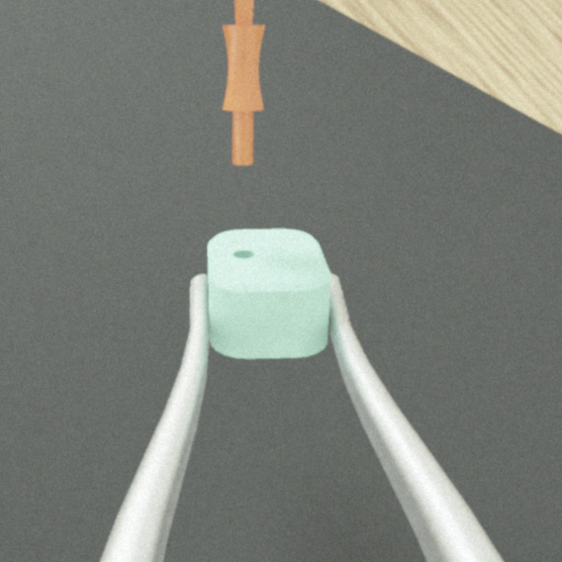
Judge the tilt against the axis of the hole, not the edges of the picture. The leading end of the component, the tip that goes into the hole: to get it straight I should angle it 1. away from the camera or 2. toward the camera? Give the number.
1
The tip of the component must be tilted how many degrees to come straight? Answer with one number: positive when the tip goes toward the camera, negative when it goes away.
-6°
